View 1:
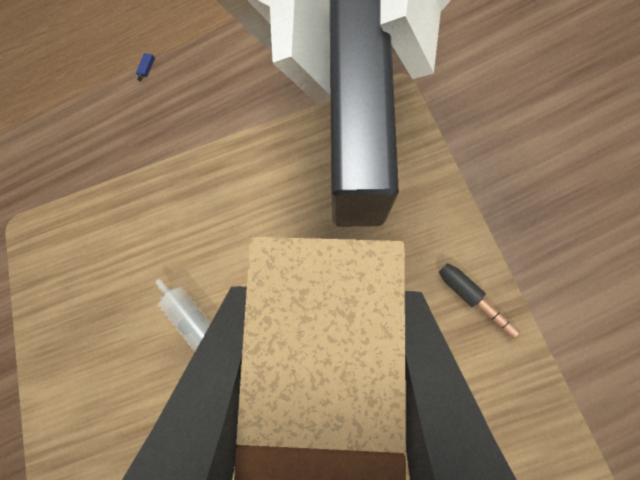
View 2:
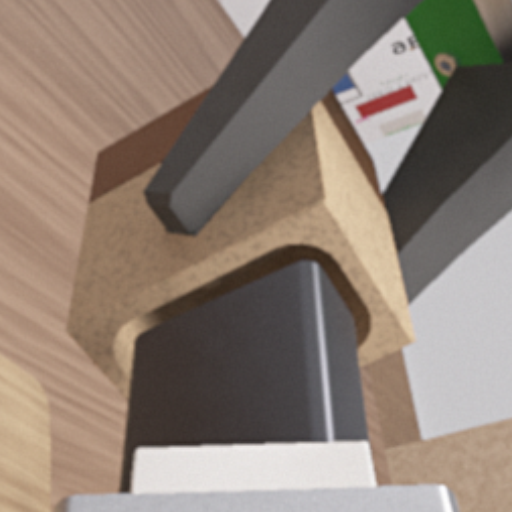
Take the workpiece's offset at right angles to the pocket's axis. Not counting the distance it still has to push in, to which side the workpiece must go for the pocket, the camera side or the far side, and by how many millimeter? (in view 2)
To the far side, 8.2 mm.

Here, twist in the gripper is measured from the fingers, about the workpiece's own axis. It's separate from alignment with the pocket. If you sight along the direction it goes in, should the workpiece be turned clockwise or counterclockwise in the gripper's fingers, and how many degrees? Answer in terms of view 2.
Clockwise, 27 degrees

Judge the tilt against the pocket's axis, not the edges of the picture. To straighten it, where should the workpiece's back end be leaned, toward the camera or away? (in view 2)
It should be leaned toward the camera.

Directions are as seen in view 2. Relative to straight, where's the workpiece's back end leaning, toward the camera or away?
It's leaning away from the camera.
